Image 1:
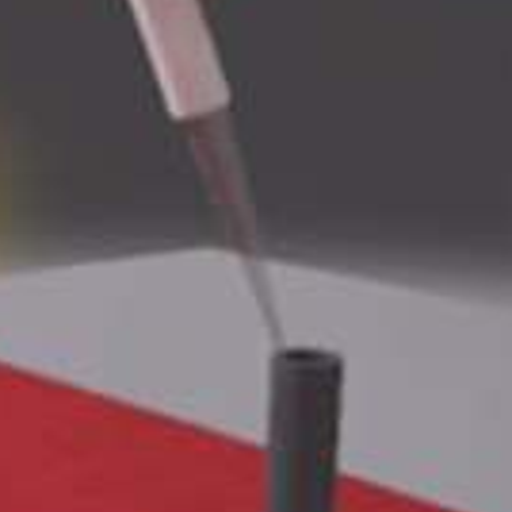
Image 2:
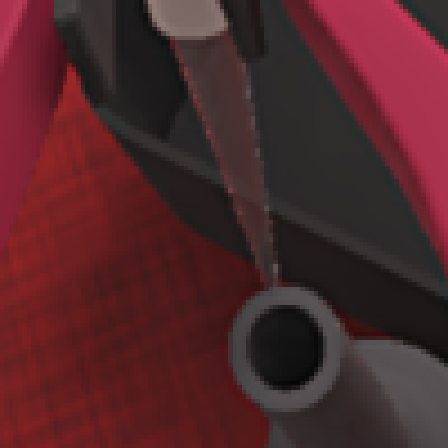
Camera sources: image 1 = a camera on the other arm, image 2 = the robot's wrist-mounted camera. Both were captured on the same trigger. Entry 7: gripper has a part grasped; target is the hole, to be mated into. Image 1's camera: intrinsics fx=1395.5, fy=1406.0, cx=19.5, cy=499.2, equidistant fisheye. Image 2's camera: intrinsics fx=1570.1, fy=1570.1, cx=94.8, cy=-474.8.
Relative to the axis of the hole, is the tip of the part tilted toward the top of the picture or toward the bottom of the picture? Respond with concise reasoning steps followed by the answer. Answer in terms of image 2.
Tip at (273, 287)
50 mm back along its center line: (203, 22)
If it were straight, that would be at (173, 151)
The difference has a component of 136.2 px toward the top of the picture
At about 7.98 px/mm, that's 136.2 / 7.98 = 17.1 mm
Its rear end leans asin(17.1 / 50) = 20° that way, so its tip points toward the bottom of the picture
So: Down

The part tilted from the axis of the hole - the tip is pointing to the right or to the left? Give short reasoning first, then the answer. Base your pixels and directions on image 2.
Tip at (273, 287)
50 mm back along its center line: (203, 22)
If it were straight, that would be at (173, 151)
The difference has a component of 29.0 px to the right
At about 7.99 px/mm, that's 29.0 / 7.99 = 3.6 mm
Its rear end leans asin(3.6 / 50) = 4° that way, so its tip points to the left
So: Left

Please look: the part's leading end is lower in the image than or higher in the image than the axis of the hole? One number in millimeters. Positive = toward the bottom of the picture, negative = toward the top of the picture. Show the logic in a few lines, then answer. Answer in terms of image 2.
Tip at (273, 287), hole at (285, 346)
Gap along the axis ≈ 2.4 mm
Pushed straight in, it lands at (277, 292)
Its miss has a component of 55.0 px toward the top of the picture
Scale that way ≈ 7.75 px/mm
Offset = 55.0 / 7.75 = 7.1 mm
So: -7.1
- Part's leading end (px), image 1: (281, 348)
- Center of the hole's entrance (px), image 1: (307, 356)
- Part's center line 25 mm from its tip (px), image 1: (245, 237)
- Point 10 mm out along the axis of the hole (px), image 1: (309, 309)
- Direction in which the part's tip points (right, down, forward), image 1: [0.35, 0.86, 0.37]
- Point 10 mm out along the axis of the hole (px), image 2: (268, 324)
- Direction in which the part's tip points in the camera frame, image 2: [0.23, 0.88, 0.43]
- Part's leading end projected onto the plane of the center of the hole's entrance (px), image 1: (280, 359)

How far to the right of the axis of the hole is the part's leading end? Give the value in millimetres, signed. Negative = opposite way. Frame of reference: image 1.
-5.7

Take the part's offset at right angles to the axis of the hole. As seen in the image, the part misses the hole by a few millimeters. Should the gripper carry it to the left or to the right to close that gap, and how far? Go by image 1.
To the right, 5.7 mm
